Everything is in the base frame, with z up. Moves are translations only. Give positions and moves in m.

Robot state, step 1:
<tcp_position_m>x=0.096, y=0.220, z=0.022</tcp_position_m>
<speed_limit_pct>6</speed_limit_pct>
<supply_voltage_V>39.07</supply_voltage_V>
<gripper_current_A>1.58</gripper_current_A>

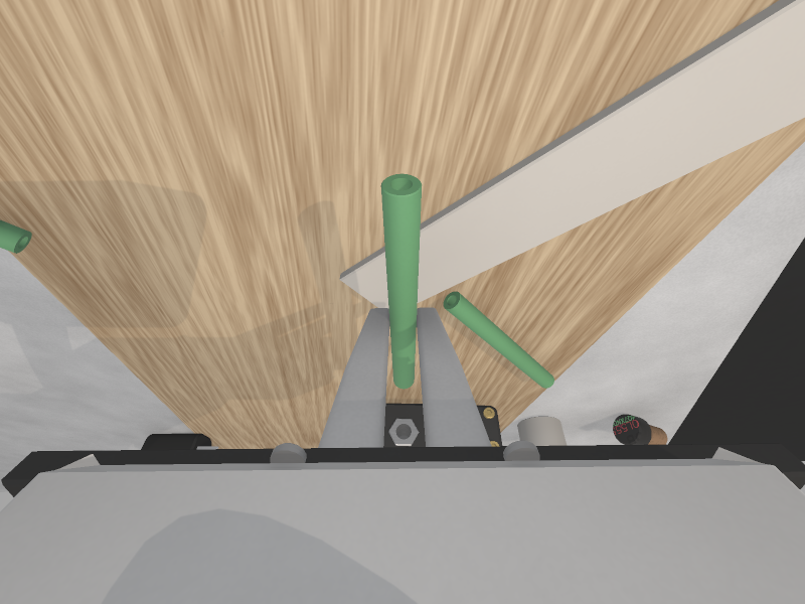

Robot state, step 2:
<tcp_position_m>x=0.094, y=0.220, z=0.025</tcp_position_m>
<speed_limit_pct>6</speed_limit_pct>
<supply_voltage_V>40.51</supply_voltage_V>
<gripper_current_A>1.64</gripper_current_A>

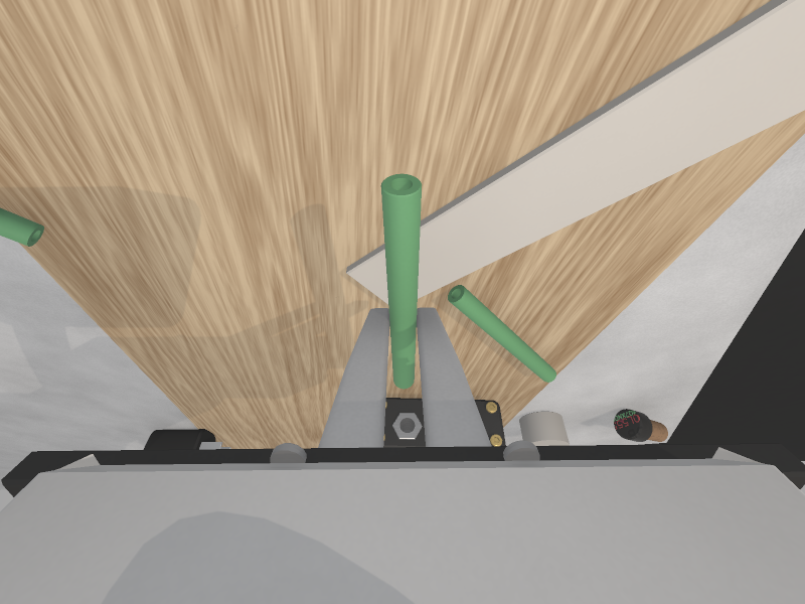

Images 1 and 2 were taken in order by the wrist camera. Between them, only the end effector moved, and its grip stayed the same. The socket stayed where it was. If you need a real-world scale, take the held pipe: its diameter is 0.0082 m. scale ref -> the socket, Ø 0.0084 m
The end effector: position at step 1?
x=0.096, y=0.220, z=0.022
